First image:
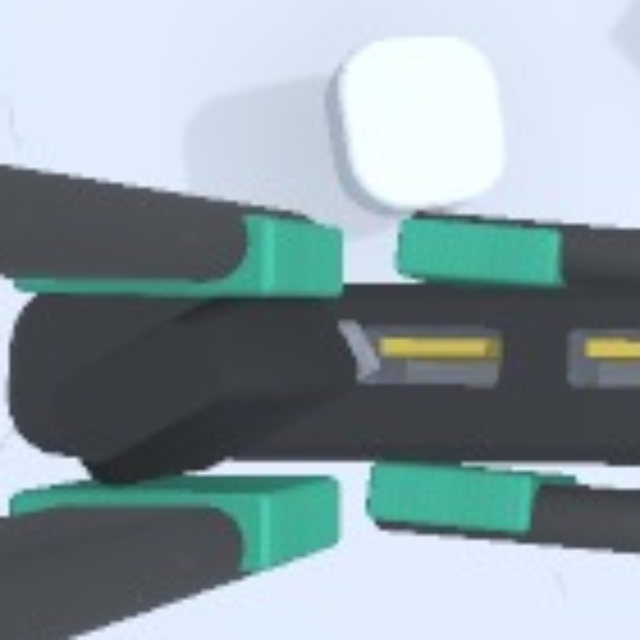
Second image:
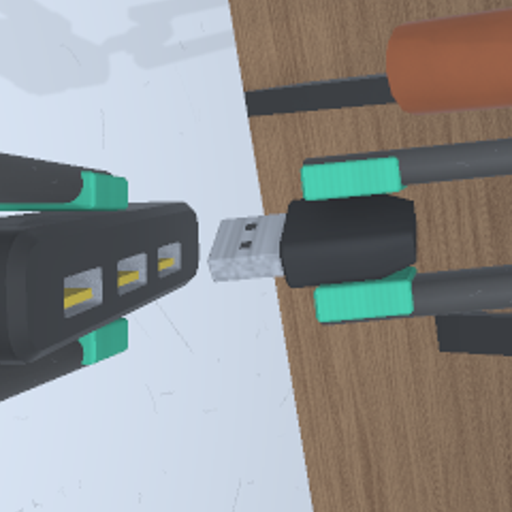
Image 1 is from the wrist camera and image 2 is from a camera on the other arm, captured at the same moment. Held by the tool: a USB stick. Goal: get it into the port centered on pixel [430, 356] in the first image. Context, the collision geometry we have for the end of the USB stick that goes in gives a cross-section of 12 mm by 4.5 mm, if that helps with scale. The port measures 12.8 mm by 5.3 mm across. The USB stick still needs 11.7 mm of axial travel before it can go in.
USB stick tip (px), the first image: (308,378)
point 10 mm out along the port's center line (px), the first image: (392,347)
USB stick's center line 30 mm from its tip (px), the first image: (154,391)
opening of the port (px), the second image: (132,273)
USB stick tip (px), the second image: (217,250)
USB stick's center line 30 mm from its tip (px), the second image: (397,232)
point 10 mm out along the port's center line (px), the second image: (196,272)
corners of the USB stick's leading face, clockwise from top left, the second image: (220,218), (227,240), (213,283), (206,260)
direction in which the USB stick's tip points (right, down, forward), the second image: [-0.99, 0.10, 0.03]
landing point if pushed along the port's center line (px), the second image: (146,250)
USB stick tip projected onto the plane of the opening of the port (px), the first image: (358,386)
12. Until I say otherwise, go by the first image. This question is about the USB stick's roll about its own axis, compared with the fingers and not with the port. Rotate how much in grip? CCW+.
-29.7°
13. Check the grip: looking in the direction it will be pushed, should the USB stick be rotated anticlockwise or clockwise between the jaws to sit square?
It should be rotated clockwise between the jaws.
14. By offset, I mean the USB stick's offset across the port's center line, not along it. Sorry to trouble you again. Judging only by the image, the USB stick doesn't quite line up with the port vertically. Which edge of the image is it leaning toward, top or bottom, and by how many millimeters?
Bottom, 3.9 mm
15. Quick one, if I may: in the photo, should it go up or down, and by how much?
Up, 3.9 mm
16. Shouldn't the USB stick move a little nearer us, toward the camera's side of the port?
Yes
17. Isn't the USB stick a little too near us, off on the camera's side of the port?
No
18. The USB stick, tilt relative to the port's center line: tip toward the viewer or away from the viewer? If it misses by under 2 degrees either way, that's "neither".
away
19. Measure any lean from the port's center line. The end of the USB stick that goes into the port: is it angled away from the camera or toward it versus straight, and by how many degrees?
Away from the camera, 3.2°
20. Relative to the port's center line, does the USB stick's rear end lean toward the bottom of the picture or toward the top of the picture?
down
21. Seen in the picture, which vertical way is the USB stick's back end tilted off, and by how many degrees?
Down, 4.7°
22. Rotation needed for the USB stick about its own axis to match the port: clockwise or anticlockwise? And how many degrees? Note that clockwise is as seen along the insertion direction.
clockwise, 29.7 degrees
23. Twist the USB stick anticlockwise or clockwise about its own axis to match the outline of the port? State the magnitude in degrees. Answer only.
clockwise, 29.7 degrees
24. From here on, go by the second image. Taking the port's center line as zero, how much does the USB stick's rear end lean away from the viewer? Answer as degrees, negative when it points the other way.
-2.9
